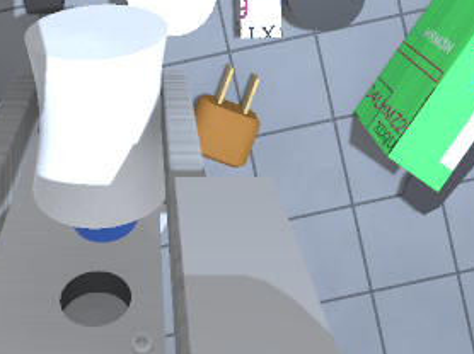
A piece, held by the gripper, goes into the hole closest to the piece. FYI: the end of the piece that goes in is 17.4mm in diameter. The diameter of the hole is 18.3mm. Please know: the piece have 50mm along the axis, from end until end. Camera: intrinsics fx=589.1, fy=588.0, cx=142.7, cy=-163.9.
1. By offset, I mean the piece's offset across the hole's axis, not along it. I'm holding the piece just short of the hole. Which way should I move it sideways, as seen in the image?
Left.
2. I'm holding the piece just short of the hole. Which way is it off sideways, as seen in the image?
Right.
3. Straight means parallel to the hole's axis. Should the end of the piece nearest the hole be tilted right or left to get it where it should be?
left
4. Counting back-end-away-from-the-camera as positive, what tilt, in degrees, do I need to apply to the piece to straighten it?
3 degrees
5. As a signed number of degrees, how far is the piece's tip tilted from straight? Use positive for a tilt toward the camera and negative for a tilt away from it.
-3°
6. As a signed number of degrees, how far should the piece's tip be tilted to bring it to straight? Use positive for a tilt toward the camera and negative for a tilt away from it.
+3°
